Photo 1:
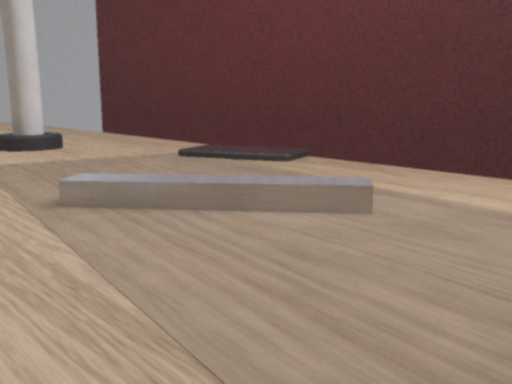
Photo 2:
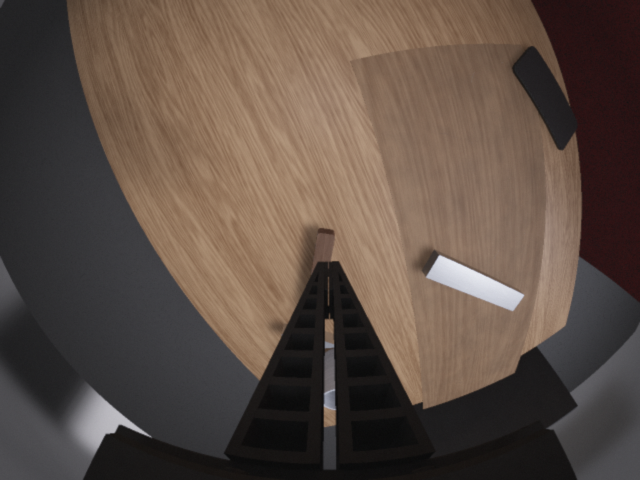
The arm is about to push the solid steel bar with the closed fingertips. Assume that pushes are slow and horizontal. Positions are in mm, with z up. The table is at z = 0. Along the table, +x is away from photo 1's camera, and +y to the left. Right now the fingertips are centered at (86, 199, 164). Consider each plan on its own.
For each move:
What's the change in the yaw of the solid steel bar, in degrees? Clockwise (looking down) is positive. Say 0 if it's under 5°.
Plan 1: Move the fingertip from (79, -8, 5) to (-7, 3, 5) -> -37
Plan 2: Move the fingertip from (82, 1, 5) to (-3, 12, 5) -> -34
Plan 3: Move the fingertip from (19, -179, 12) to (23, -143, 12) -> 0
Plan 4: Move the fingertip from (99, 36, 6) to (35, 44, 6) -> -16
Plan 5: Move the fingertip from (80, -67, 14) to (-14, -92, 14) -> 33
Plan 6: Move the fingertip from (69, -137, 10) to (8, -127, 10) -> 20
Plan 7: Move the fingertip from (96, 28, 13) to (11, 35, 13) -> -26
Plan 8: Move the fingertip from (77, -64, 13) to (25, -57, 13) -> 17
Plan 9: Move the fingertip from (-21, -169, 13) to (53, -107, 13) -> -21
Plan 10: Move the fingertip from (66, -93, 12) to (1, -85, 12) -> 29
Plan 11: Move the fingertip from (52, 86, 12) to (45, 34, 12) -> 0
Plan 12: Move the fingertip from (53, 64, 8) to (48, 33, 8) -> 0
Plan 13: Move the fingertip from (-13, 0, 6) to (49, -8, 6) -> 19
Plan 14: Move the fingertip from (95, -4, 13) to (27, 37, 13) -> -19
